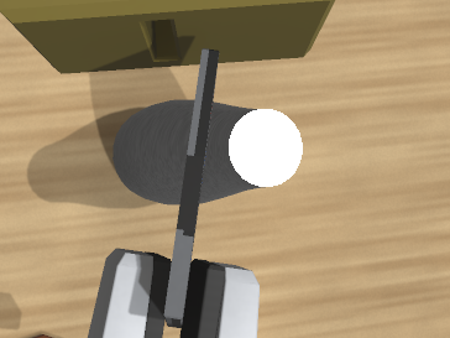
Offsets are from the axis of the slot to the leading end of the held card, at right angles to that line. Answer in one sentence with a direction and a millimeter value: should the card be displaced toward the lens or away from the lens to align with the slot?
It should be displaced 4 mm toward the lens.
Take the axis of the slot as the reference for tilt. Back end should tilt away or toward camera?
away
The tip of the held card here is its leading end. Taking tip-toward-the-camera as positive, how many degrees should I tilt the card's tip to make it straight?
8 degrees
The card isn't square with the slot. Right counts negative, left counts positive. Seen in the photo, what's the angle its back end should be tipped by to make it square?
-11°
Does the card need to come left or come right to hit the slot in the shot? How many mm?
Left, 6 mm
